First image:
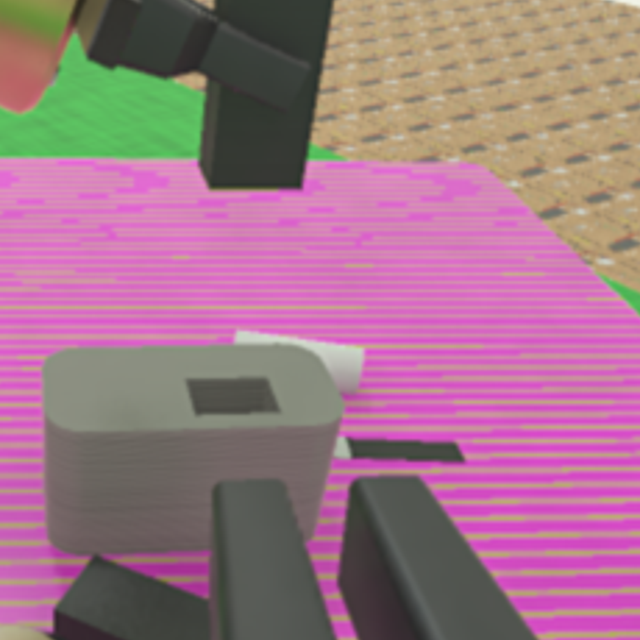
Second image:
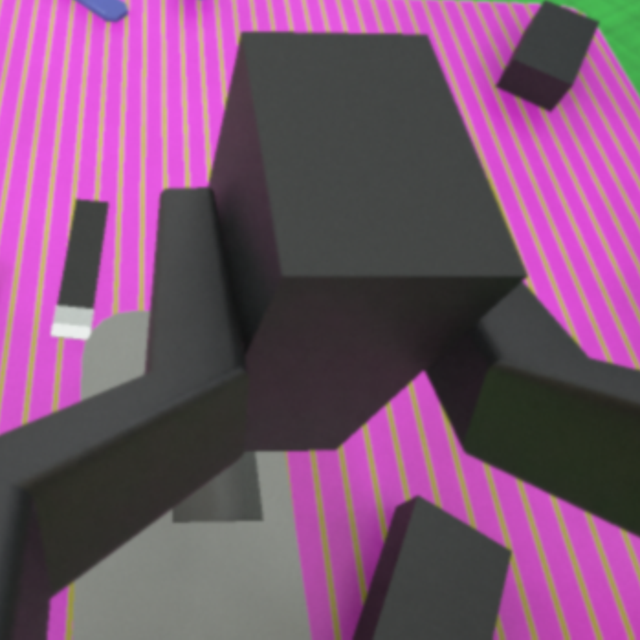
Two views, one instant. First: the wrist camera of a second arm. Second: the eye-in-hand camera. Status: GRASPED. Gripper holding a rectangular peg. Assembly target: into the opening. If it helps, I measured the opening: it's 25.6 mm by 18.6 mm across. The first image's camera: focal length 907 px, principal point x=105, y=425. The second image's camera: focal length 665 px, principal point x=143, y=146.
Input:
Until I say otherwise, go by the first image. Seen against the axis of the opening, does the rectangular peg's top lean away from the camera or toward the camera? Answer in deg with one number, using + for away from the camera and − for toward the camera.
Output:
0.0
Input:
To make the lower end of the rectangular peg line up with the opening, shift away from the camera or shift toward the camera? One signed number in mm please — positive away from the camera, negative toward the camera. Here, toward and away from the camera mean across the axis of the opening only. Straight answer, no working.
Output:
-2.0
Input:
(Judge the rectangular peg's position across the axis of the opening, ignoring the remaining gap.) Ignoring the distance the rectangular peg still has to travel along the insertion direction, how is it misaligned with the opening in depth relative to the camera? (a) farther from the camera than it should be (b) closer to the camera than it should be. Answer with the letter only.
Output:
a
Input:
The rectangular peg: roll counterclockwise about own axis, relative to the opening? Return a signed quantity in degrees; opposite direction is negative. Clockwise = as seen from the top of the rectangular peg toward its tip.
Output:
0.0
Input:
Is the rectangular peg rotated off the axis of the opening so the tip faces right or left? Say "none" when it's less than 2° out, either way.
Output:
none
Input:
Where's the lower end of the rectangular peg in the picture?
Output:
x=248, y=177
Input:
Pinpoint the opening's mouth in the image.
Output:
x=232, y=395
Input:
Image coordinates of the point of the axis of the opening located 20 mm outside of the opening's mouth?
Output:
x=240, y=337
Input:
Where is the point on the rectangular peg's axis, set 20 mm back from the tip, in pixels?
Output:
x=259, y=98
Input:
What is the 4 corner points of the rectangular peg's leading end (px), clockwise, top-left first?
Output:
x=197, y=165, x=286, y=165, x=302, y=190, x=209, y=191
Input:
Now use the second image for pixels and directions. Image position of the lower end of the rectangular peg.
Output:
x=256, y=356
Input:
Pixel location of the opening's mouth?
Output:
x=212, y=454
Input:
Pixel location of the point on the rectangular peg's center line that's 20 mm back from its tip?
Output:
x=289, y=291
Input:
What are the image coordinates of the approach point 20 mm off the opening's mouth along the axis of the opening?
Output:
x=226, y=428
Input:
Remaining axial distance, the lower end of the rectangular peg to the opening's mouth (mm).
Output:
66.0 mm
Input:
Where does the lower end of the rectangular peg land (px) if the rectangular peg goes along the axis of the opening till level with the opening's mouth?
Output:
x=200, y=469
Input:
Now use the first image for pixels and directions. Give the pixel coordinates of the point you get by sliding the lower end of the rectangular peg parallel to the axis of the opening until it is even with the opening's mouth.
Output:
x=220, y=390
